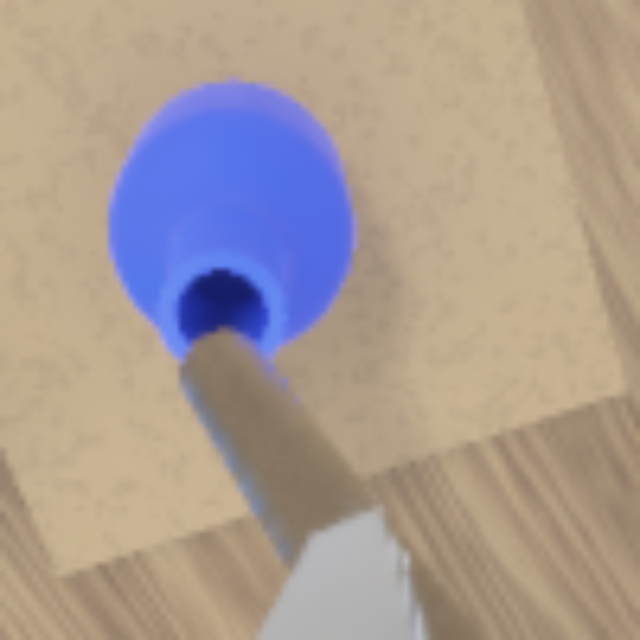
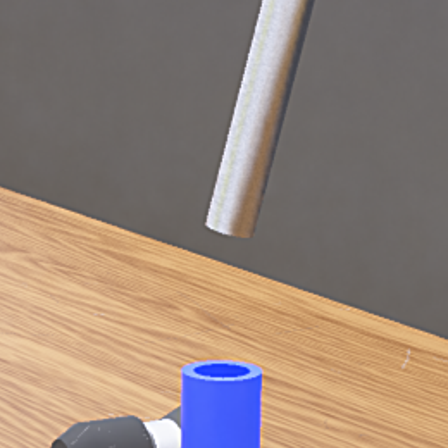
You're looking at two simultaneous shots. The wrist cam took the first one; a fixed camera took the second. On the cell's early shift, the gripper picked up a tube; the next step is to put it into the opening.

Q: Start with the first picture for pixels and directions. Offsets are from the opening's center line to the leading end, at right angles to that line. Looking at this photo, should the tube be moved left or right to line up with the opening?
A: It should be moved left.

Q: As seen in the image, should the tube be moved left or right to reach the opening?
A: Left

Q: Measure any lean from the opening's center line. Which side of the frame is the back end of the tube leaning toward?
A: Right

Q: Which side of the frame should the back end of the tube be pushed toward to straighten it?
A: Left
